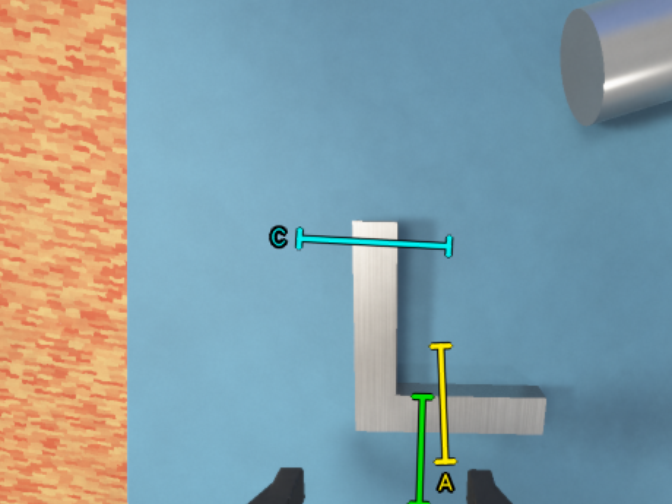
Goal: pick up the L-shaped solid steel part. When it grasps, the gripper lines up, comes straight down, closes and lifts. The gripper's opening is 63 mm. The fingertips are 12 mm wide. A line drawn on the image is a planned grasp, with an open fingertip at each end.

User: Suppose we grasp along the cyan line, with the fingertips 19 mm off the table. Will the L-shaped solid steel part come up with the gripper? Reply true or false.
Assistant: false
